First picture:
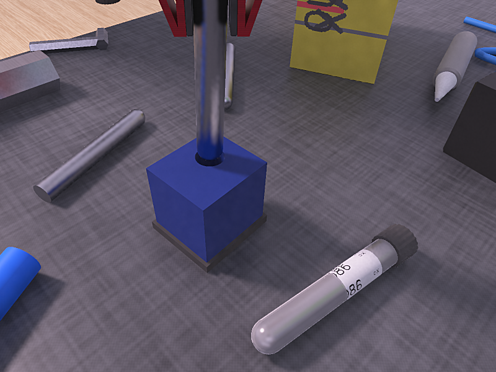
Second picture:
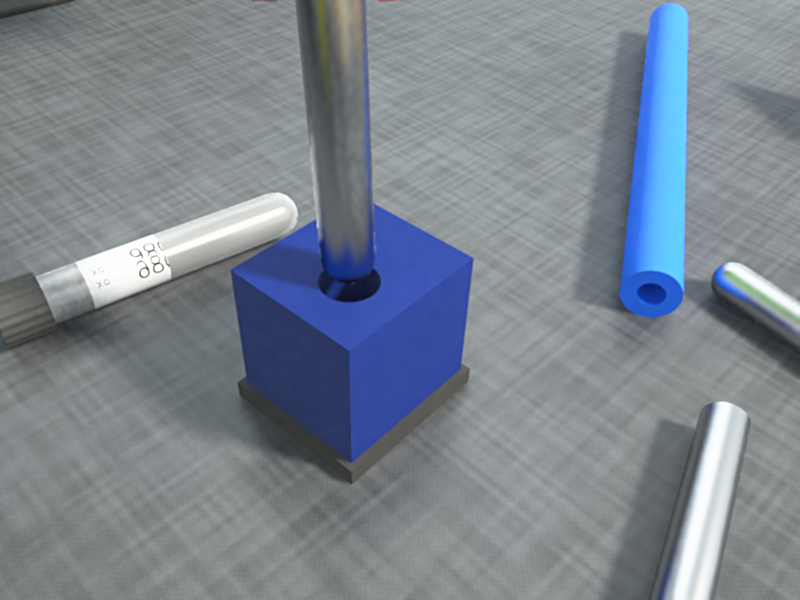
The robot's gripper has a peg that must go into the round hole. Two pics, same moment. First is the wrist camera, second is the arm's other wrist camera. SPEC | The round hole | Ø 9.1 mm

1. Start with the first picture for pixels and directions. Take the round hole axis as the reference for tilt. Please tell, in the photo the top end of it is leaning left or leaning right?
right
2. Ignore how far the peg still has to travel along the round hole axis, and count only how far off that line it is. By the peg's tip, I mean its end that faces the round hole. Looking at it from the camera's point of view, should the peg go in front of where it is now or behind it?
behind
